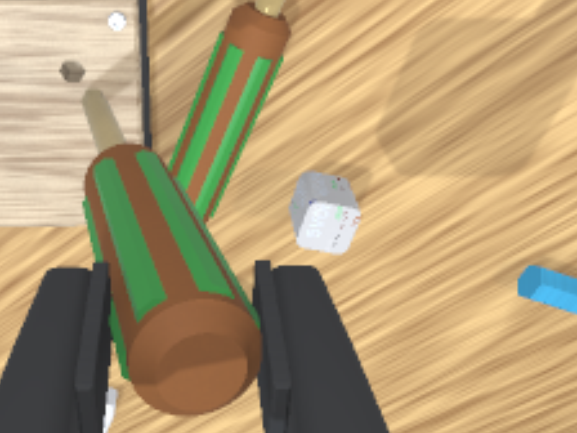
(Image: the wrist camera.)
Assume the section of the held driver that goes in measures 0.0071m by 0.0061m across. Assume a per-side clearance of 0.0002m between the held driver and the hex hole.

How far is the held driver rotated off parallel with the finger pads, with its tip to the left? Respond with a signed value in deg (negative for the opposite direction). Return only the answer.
11
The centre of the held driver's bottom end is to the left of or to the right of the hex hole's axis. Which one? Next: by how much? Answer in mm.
7.6 mm right
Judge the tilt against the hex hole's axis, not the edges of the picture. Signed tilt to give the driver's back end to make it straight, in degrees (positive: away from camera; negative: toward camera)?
+12°
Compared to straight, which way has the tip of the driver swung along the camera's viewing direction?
Away from the camera
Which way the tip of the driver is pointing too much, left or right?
It points too much to the left.
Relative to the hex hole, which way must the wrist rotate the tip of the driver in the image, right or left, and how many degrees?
Right, 8 degrees
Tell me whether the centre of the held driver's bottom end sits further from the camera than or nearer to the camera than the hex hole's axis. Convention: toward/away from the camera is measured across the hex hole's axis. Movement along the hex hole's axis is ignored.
Further
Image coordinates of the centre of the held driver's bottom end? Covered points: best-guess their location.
(93, 99)
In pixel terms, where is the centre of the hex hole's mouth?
(72, 71)
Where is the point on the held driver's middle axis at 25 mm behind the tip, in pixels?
(102, 123)
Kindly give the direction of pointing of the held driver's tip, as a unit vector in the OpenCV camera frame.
[-0.19, -0.44, 0.88]
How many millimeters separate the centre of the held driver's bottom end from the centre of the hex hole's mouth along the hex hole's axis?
2.1 mm
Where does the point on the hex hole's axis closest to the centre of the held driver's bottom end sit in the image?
(71, 74)
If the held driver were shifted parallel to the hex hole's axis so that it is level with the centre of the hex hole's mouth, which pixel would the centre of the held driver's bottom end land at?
(94, 96)
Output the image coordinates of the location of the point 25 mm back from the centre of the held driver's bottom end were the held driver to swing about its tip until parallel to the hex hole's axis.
(84, 138)
